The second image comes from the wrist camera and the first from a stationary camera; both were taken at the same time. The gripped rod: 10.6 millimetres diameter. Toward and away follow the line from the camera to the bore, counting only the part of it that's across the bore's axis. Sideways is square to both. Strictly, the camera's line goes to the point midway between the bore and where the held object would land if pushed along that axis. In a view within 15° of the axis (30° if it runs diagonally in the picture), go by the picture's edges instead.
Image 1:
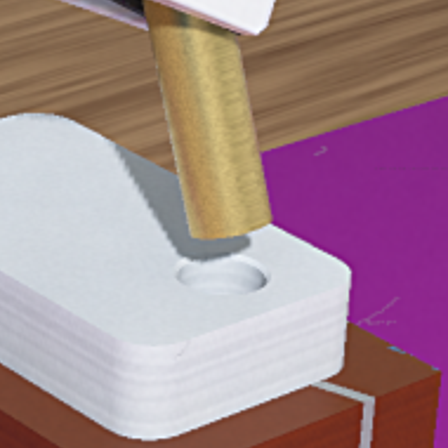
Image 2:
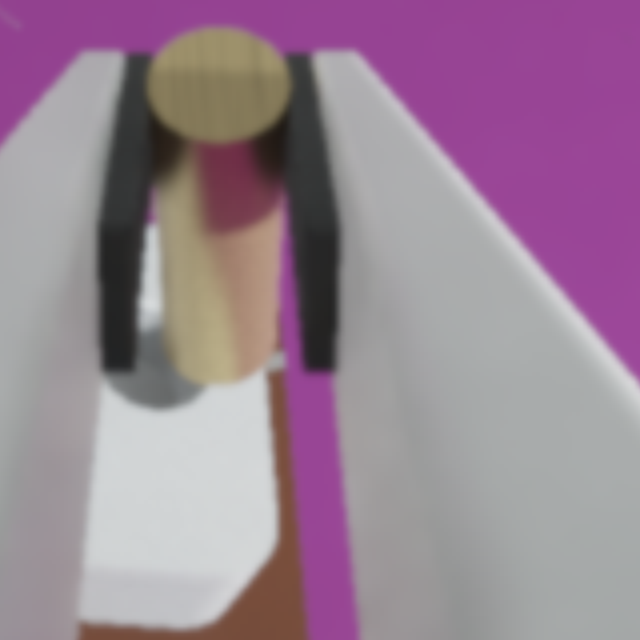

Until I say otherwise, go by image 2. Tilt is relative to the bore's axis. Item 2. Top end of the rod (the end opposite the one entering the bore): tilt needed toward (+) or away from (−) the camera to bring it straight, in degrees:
-11°

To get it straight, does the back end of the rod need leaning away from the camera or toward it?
Away from the camera

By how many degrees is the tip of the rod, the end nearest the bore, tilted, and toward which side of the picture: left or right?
14° to the right

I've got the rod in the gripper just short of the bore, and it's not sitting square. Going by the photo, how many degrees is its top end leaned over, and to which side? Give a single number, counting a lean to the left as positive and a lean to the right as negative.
14°

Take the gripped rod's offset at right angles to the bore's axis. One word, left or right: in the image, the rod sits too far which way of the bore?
right

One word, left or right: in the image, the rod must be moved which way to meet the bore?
left
